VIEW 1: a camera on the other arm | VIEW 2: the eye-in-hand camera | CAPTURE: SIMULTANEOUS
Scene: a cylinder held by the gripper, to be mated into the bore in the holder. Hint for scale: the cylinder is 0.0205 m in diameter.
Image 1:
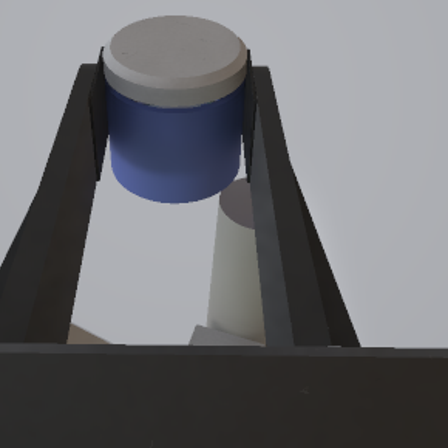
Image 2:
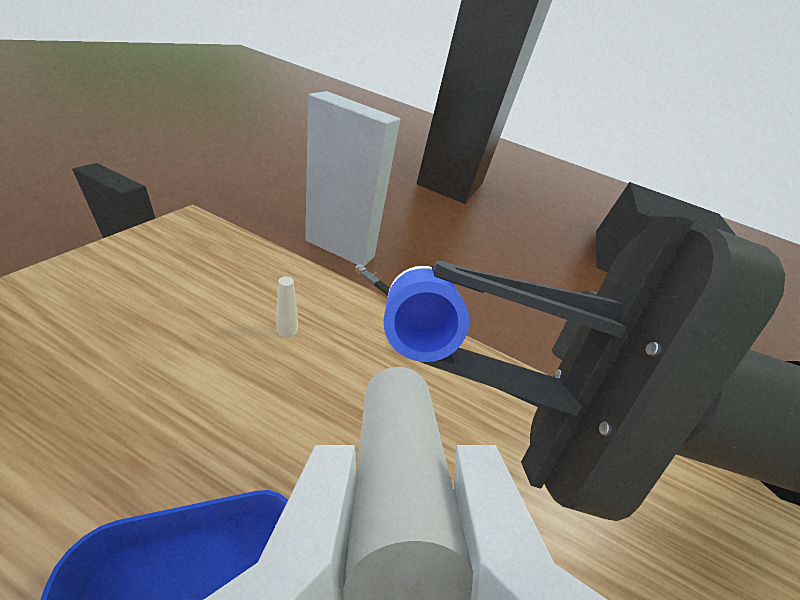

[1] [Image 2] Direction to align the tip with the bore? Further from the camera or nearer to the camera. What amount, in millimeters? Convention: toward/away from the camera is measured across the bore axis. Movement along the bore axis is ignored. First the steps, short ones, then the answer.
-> Image 2: tip at [397, 396], bore at [426, 323]
Image 1: tip at [259, 202], bore at [175, 159]
Let g be the gap along the axis, d the offset away from image 2's camera, and s the offset to the right in image 2
s ≈ -10.8 mm
In image 2 it looks 21.4 mm out along the axis: 0.35 g + 0.93 d + 0.12 s = 21.4
In image 1 it looks 11.0 mm out along the axis: 0.78 g + 0.24 d + 0.58 s = 11.0
Solving: g = 16.5 mm, d = 18.2 mm
So: nearer, 18.2 mm

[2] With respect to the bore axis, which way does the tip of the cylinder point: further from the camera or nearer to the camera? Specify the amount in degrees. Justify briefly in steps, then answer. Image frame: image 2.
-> If it were straight, the cylinder would be seen about 32° from end-on
It's seen about 31° from end-on
Its rear end leans 32 - 31 = 1° nearer to the camera, so its tip points further from the camera
So: further, 1°

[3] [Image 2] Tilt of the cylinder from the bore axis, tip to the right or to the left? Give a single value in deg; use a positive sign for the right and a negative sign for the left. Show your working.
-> Tip at [397, 396]
50 mm back along its center line: [407, 544]
If it were straight, that would be at [391, 551]
The difference has a component of 16.2 px to the right
At about 5.64 px/mm, that's 16.2 / 5.64 = 2.9 mm
Its rear end leans asin(2.9 / 50) = 3° that way, so its tip points to the left
So: -3

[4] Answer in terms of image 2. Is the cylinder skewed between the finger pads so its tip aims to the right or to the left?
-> left
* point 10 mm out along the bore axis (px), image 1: [175, 191]
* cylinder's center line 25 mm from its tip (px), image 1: [249, 273]
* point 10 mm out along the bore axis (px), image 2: [428, 333]
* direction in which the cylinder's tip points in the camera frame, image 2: [-0.05, -0.27, 0.96]
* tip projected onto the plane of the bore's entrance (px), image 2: [398, 371]
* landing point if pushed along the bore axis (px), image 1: [264, 151]
